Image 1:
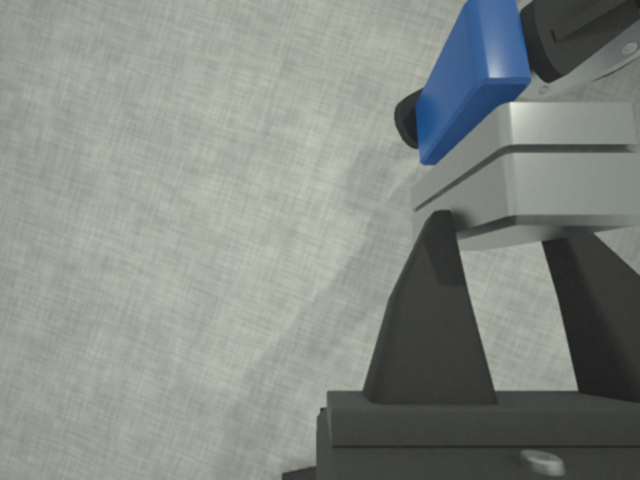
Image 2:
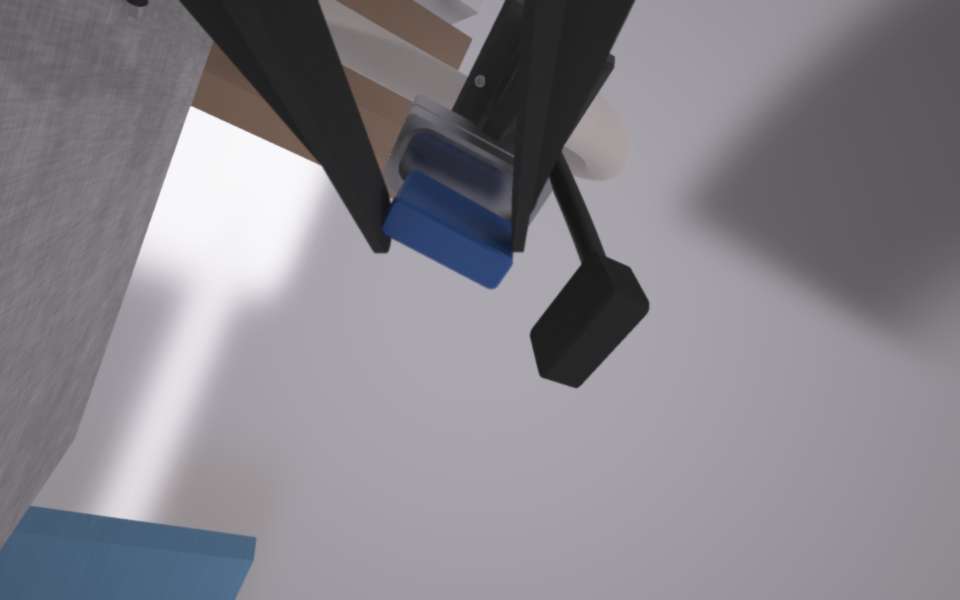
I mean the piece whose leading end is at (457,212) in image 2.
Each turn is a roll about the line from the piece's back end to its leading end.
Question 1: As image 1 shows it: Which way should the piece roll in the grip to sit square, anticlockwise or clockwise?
Clockwise
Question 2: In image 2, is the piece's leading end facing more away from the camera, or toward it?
Away
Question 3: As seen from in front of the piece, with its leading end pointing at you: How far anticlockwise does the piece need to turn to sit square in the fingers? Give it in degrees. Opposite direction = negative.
-30
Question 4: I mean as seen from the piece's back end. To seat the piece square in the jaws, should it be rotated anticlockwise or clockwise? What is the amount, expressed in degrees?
30° anticlockwise
